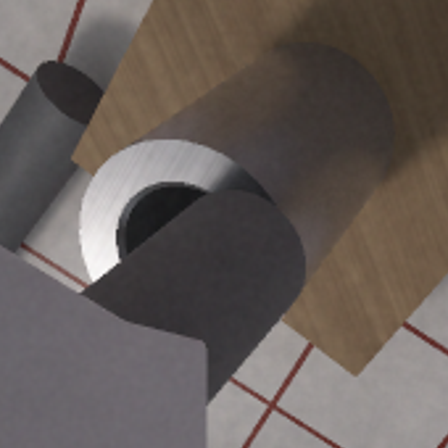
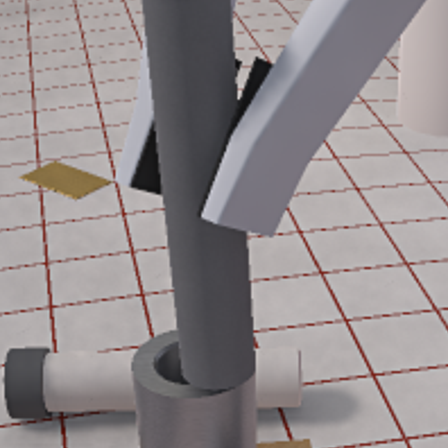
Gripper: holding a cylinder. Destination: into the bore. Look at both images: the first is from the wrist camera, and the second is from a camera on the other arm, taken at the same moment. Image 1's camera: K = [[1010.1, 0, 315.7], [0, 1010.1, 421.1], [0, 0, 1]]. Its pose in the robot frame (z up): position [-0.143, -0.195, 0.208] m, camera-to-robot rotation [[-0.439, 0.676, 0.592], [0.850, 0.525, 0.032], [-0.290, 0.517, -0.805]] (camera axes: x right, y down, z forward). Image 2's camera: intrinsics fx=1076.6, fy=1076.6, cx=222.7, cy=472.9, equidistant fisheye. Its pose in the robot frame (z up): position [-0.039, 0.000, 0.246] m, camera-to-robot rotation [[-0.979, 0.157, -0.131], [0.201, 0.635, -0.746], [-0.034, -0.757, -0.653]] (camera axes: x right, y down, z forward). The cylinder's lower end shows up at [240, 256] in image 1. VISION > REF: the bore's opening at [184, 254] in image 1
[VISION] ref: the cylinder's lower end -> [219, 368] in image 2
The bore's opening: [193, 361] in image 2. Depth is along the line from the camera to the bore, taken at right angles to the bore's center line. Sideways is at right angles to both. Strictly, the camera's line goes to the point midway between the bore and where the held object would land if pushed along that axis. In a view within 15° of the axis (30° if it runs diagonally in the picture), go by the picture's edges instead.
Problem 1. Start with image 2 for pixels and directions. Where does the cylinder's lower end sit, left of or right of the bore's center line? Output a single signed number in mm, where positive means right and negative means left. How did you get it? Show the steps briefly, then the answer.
Leading end at [219, 368], bore at [193, 361]
Gap along the axis ≈ 1.5 mm
Pushed straight in, it lands at [219, 373]
Its miss has a component of 25.2 px right
Scale that way ≈ 4.07 px/mm
Offset = 25.2 / 4.07 = 6.2 mm
Final answer: 6.2
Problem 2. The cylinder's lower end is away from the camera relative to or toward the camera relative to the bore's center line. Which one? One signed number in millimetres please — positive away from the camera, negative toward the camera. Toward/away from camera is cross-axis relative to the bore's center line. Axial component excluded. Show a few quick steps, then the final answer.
Image 2: leading end at [219, 368], bore at [193, 361]
Image 1: leading end at [240, 256], bore at [184, 254]
Let g be the gap along the axis, d the offset away from image 2's camera, and s the offset to the right in image 2
s ≈ 6.2 mm
In image 2 it looks -2.3 mm out along the axis: 0.82 g + 0.57 d - 0.01 s = -2.3
In image 1 it looks 5.2 mm across the axis (down is positive): -0.99 d - 0.14 s = 5.2
Solving: g = 1.5 mm, d = -6.1 mm
Final answer: -6.1
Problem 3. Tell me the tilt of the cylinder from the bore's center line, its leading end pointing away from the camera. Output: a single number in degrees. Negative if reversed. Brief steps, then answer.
Leading end at [219, 368]
50 mm back along its center line: [202, 179]
If it were straight, that would be at [210, 182]
The difference has a component of 3.5 px away from the camera
At about 1.93 px/mm, that's 3.5 / 1.93 = 1.8 mm
Its tail end leans asin(1.8 / 50) = 2° that way, so its leading end points toward the camera
Final answer: -2
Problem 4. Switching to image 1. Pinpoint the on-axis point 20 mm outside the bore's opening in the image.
[117, 320]
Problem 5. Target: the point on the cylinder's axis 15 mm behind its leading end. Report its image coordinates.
[190, 306]
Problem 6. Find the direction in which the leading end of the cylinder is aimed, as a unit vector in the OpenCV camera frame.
[0.34, -0.51, 0.79]
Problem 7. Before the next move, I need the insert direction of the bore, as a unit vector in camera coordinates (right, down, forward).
[0.29, -0.52, 0.81]
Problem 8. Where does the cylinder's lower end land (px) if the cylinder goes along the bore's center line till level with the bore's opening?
[244, 252]
